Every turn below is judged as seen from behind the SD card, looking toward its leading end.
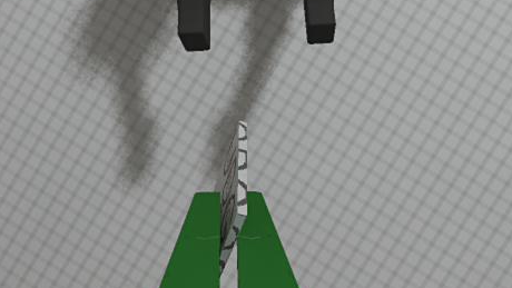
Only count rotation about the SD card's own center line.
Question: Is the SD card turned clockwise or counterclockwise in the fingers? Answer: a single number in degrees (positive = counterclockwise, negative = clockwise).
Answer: -17.0
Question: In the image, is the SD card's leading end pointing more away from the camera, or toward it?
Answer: Away
